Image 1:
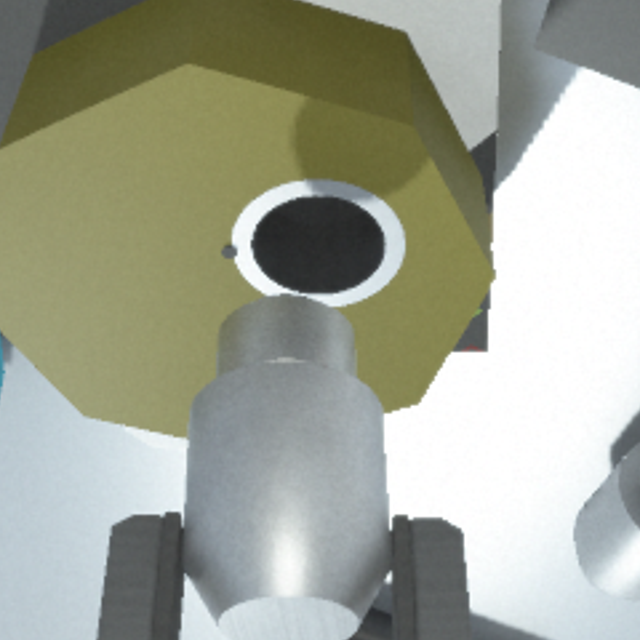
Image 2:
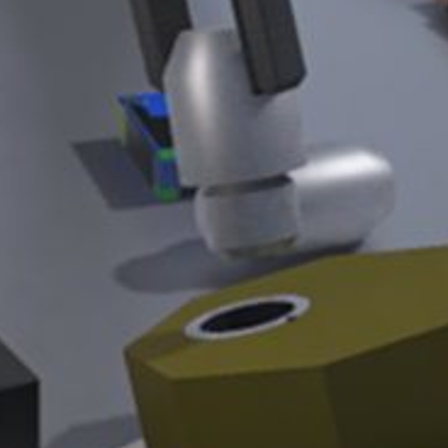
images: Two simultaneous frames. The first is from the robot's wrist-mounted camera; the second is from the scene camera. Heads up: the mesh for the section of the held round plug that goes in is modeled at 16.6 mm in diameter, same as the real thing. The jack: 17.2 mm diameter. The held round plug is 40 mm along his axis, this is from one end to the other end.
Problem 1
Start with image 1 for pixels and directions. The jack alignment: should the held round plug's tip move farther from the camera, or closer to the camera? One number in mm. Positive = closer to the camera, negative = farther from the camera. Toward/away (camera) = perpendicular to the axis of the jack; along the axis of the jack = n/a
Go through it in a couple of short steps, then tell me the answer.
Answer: Image 1: tip at (286, 324), jack at (318, 246)
Image 2: tip at (257, 251), jack at (247, 316)
Let g be the gap along the axis, d the offset away from image 1's camera, and s the offset to the right in image 1
s ≈ -3.8 mm
In image 1 it looks 9.5 mm out along the axis: 0.67 g + 0.74 d + 0.01 s = 9.5
In image 2 it looks 10.6 mm out along the axis: 0.97 g + 0.14 d + 0.21 s = 10.6
Solving: g = 11.4 mm, d = 2.6 mm
So: 2.6
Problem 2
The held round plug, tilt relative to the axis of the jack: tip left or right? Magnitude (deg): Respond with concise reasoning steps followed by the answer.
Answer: Tip at (286, 324)
30 mm back along its center line: (287, 543)
If it were straight, that would be at (278, 530)
The difference has a component of 8.6 px right
At about 9.45 px/mm, that's 8.6 / 9.45 = 0.9 mm
Its back end leans asin(0.9 / 30) = 2° that way, so its tip points left
So: 2 degrees left
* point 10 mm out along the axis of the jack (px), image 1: (317, 302)
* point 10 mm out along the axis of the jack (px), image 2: (235, 262)
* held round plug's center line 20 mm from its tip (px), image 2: (239, 139)
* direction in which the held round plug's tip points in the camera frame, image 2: [0.14, 0.98, 0.11]
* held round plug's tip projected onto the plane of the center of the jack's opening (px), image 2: (271, 313)
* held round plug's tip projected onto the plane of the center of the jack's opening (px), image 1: (288, 260)
